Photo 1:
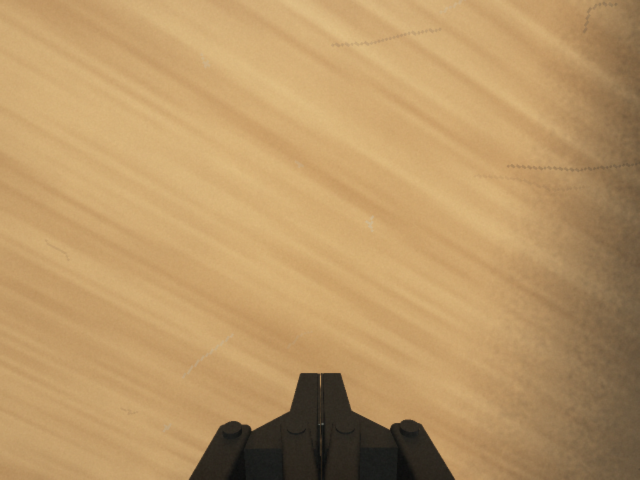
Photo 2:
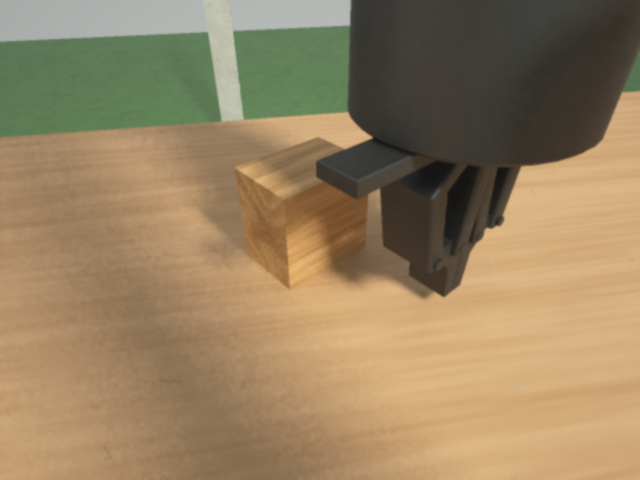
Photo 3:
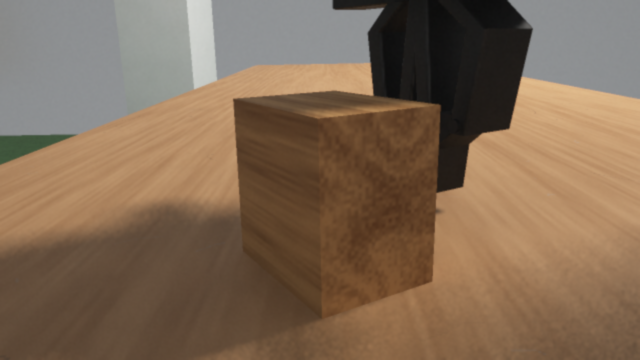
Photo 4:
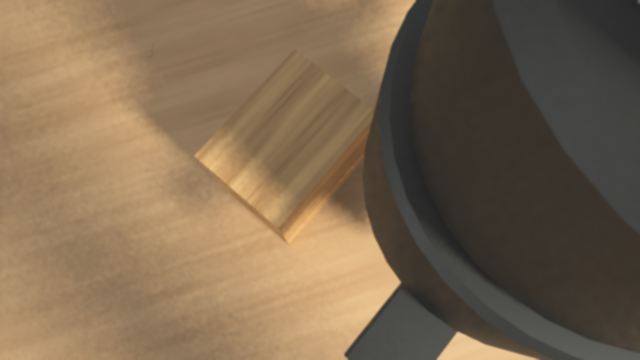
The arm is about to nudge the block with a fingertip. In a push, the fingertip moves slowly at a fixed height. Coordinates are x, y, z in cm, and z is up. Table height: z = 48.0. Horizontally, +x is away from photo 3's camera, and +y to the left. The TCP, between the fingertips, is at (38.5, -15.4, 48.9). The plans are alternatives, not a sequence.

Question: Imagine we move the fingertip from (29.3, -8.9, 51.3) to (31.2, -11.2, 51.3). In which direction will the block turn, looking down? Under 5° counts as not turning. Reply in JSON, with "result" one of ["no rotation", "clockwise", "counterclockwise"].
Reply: {"result": "counterclockwise"}

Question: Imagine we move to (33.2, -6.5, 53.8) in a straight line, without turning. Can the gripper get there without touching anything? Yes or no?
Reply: No

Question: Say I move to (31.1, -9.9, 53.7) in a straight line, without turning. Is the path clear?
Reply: No.
